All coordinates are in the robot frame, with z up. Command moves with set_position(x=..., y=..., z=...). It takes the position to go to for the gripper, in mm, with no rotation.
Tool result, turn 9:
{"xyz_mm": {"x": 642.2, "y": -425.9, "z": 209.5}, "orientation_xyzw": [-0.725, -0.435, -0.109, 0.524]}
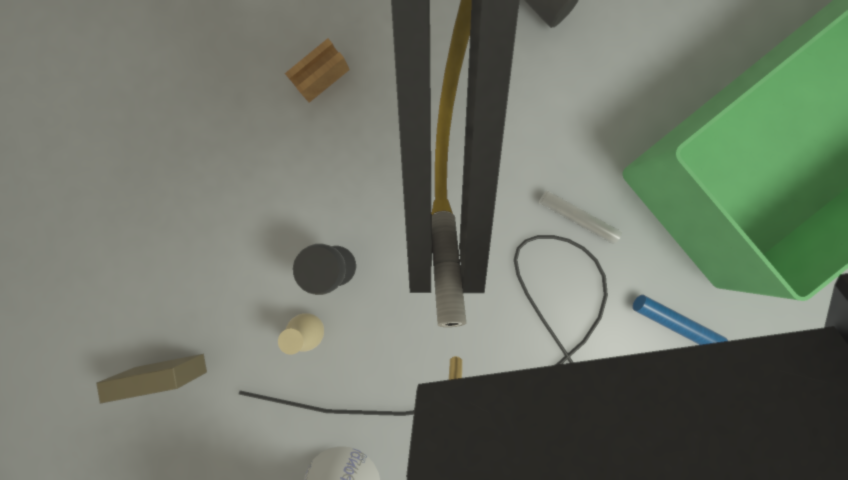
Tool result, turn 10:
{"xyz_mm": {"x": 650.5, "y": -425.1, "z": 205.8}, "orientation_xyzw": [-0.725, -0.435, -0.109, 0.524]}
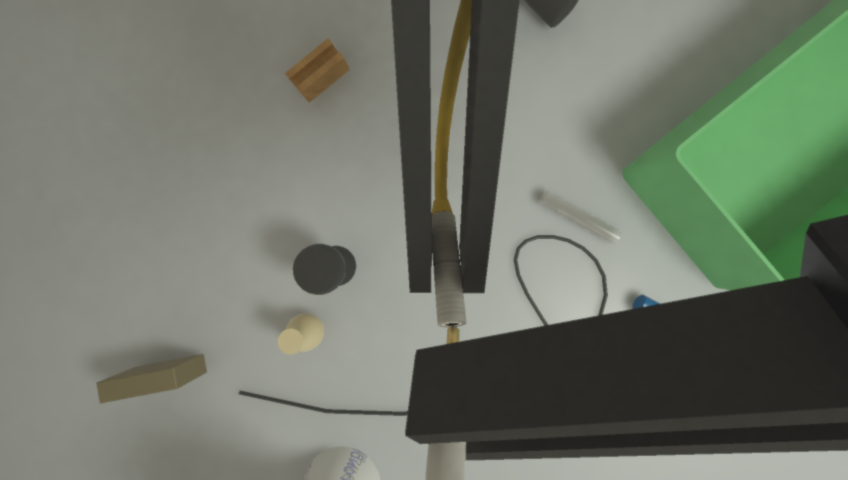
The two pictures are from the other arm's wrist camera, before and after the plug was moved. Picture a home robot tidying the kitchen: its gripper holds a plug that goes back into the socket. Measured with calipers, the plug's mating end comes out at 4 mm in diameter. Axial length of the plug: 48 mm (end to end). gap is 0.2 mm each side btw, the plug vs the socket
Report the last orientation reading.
[-0.725, -0.435, -0.109, 0.524]
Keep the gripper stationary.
set_position(x=650.5, y=-425.1, z=205.8)
